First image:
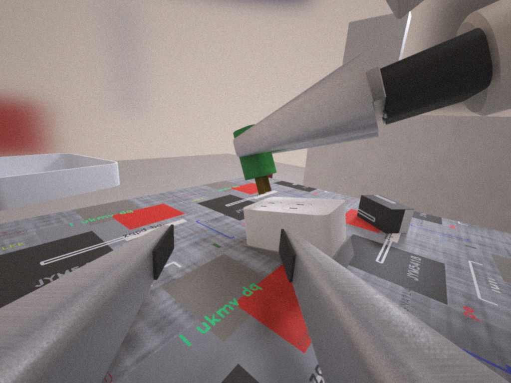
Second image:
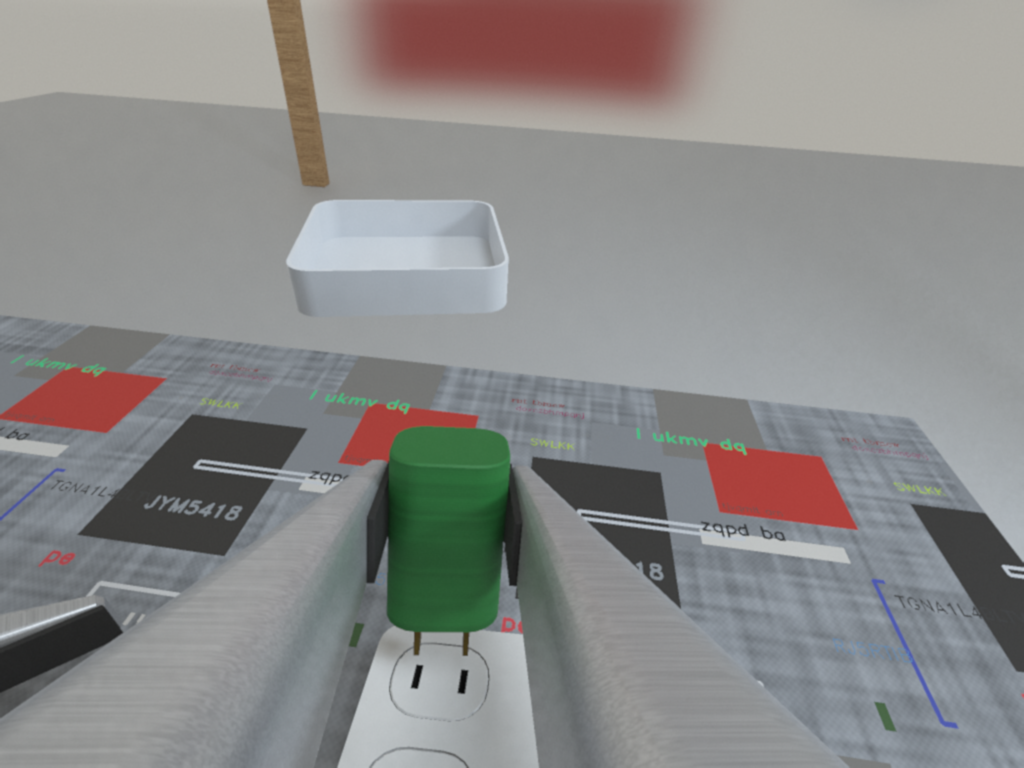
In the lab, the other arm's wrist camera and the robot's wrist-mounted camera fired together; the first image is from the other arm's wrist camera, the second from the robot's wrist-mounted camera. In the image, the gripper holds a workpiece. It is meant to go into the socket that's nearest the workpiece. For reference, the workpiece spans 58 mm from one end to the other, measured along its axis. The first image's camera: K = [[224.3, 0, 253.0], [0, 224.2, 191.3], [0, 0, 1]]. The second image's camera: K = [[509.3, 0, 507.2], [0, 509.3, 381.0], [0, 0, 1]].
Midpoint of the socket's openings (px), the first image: (267, 204)
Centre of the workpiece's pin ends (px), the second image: (441, 647)
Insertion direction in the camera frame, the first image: [0.10, 0.98, 0.16]
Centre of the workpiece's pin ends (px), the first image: (265, 192)
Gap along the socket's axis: 10.7 mm
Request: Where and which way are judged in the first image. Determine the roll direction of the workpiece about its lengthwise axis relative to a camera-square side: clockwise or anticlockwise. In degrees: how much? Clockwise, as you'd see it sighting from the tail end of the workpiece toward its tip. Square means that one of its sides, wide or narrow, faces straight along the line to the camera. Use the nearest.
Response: Unclear from this view: probably between 54° clockwise and 24° clockwise. A closer look or another angle would help.
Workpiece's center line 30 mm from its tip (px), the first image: (257, 160)
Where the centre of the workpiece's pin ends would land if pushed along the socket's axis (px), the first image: (266, 204)
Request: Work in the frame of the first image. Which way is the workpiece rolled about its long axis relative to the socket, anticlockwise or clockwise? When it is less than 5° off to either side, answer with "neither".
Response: Anticlockwise
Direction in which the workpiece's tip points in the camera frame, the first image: [0.25, 0.97, 0.04]
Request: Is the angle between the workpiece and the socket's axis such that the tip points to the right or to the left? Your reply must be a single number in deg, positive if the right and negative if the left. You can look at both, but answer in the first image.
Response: +9
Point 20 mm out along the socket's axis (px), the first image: (265, 182)
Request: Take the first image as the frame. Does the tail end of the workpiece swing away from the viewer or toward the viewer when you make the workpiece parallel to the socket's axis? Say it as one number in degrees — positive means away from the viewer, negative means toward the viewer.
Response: -6
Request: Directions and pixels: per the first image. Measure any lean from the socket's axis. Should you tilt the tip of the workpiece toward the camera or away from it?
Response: away
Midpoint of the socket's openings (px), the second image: (440, 679)
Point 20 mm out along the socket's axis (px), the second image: (440, 628)
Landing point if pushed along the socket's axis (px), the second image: (441, 673)
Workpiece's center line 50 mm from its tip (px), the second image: (449, 475)
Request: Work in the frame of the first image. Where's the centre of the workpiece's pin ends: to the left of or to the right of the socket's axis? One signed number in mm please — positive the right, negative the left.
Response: -1.2
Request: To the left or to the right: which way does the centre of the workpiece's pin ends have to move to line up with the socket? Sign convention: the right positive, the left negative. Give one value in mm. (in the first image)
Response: +1.2
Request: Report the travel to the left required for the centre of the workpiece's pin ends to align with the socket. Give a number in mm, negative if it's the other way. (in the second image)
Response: +0.3
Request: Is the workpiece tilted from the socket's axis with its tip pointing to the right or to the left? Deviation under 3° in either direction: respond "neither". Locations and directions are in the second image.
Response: neither
